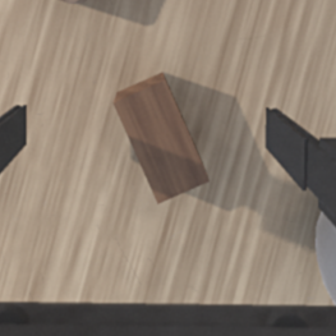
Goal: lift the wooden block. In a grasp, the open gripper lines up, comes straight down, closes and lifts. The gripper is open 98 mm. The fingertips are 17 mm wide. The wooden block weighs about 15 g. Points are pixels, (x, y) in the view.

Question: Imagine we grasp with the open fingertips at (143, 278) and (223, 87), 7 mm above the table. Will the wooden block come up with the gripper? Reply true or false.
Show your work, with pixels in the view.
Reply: Way in: clear.
The fingers overlap it by 14 mm from their tips.
They meet a corner or a slope.
That's too steep for friction to hold.
Answer: false
